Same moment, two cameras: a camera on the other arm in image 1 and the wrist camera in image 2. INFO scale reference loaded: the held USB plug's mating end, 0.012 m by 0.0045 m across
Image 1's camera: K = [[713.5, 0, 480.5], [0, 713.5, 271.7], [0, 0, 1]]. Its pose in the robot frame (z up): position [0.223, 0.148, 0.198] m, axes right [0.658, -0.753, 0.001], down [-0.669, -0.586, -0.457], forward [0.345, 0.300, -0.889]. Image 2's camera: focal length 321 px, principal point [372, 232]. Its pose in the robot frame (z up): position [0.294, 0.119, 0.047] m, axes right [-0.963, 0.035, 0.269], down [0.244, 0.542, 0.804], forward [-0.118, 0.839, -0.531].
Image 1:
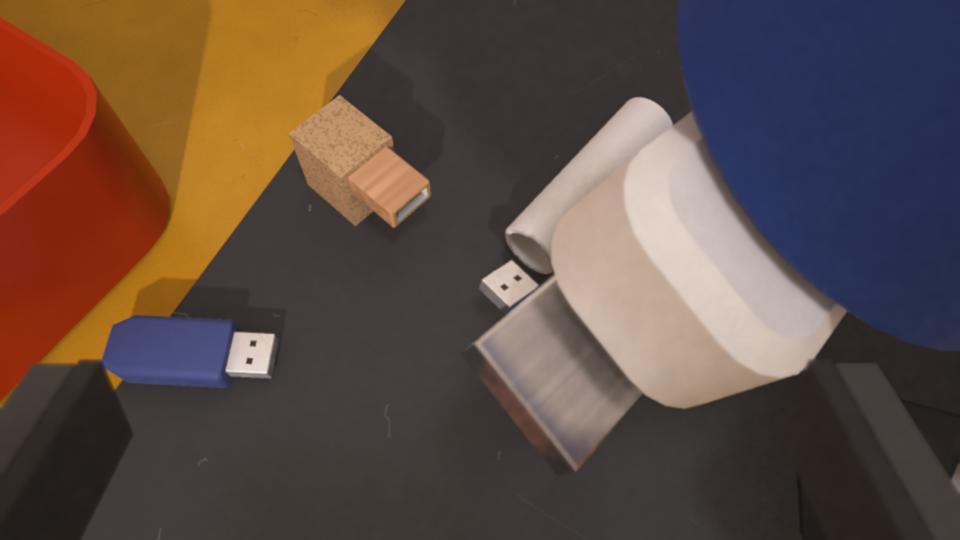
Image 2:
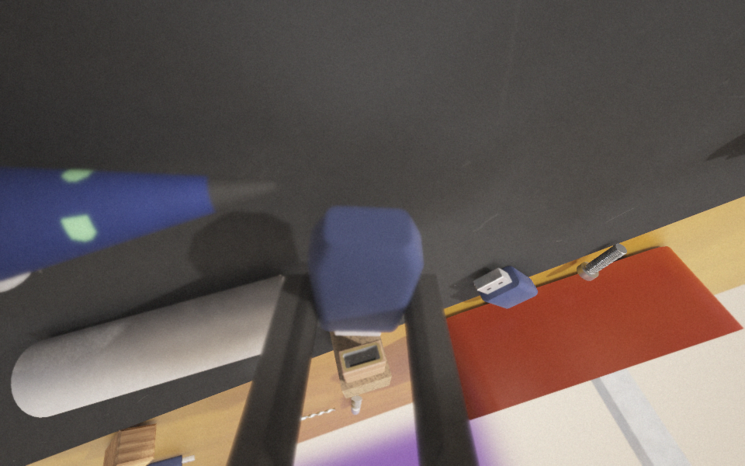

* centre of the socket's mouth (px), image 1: [411, 204]
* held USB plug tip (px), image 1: [495, 273]
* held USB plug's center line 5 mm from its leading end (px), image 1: [507, 285]
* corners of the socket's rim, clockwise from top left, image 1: [395, 213], [426, 187], [427, 196], [397, 222]
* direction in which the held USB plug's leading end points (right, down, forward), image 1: [-0.68, -0.66, 0.34]
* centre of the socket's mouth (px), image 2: [361, 356]
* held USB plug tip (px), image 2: [357, 327]
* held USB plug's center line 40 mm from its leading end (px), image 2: [366, 249]
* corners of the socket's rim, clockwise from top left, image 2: [342, 354], [376, 344], [380, 358], [346, 368]
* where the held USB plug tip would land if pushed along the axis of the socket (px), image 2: [361, 356]
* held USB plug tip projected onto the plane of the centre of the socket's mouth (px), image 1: [412, 204]

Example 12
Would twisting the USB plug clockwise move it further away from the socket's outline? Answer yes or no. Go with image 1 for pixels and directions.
Yes

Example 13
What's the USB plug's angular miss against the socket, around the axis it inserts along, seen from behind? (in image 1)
16 degrees clockwise

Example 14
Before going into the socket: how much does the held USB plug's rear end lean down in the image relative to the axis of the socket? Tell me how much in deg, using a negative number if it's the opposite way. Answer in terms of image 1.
4

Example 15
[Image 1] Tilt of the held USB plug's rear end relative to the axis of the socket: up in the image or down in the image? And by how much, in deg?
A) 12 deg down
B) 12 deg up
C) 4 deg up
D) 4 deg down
D
